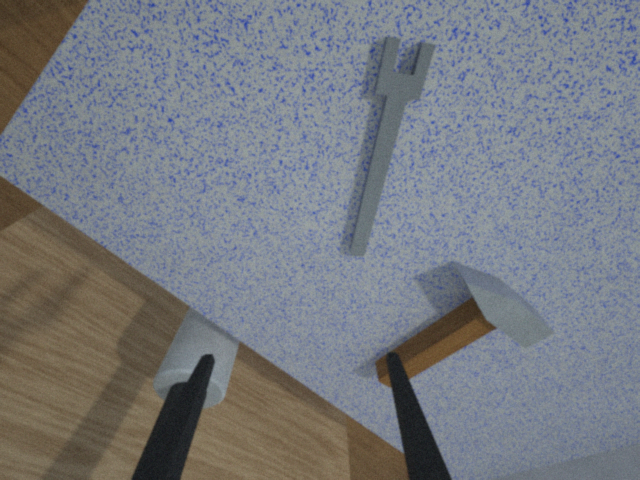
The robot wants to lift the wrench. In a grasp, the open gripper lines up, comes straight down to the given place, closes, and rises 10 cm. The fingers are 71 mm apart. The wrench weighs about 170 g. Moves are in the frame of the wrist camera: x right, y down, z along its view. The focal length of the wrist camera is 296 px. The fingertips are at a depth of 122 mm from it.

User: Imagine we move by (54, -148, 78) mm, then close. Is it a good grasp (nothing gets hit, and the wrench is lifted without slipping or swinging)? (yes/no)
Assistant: yes
